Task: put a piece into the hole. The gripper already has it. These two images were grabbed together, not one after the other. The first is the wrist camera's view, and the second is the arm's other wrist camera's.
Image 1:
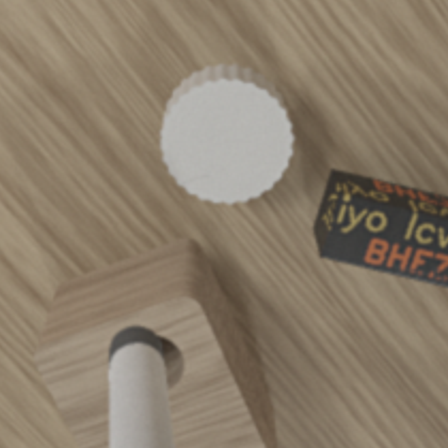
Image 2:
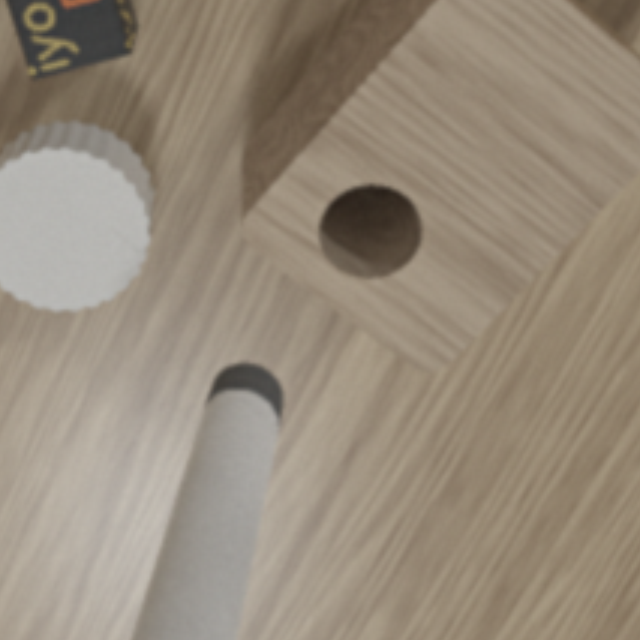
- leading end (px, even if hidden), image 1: (135, 347)
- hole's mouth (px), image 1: (149, 364)
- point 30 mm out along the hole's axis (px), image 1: (140, 446)
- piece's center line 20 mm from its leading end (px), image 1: (139, 399)
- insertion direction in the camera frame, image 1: [0.04, -0.32, 0.95]
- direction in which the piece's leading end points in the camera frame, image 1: [-0.07, -0.23, 0.97]
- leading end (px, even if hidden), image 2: (248, 393)
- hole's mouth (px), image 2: (370, 232)
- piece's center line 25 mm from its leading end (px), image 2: (222, 493)
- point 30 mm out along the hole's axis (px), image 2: (391, 325)
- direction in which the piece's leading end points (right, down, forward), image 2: [0.17, -0.26, 0.95]
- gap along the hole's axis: 28.9 mm
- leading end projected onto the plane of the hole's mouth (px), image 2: (246, 296)
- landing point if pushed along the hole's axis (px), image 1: (145, 278)
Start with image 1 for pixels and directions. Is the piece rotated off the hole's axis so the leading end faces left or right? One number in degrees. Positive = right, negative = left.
-6
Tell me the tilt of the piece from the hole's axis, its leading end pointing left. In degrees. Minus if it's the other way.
6
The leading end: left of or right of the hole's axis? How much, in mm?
3.5 mm left
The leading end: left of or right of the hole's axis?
left
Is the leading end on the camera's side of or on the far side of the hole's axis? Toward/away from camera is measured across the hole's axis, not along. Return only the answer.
camera's side
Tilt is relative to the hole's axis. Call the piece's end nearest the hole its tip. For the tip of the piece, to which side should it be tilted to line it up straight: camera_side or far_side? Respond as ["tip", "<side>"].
["tip", "camera_side"]
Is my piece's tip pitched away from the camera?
Yes.
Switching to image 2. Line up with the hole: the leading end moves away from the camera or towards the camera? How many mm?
9.0 mm towards
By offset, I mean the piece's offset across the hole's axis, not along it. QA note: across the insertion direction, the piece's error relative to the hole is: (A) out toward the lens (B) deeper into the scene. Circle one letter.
B
